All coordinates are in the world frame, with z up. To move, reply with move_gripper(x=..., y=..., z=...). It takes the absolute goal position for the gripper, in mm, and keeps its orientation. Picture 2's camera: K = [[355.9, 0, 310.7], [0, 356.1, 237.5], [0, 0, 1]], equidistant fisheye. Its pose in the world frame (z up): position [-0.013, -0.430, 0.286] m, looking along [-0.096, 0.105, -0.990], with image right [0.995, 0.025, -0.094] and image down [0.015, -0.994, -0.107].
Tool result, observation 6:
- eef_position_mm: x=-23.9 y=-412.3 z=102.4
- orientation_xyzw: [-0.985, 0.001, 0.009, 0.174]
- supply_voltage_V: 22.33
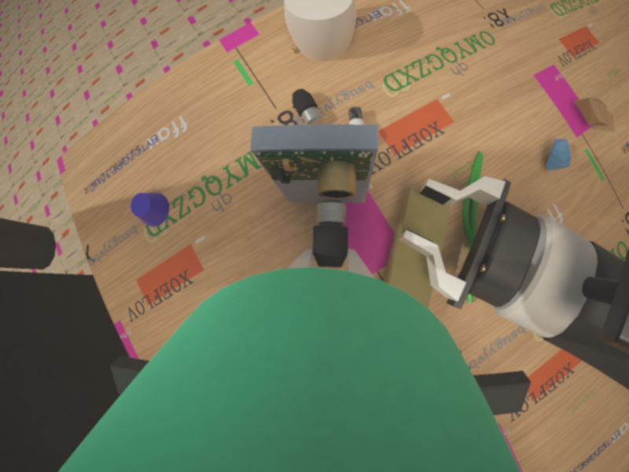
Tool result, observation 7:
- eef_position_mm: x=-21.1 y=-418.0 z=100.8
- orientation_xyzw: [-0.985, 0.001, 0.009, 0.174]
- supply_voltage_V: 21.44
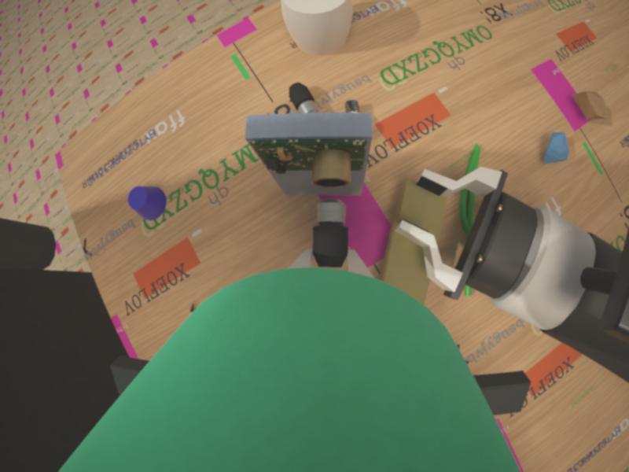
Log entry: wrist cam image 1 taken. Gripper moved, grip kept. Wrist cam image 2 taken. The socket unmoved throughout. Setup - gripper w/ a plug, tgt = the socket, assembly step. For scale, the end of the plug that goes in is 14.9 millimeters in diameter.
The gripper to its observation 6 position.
move_gripper(x=-23.9, y=-412.3, z=102.4)
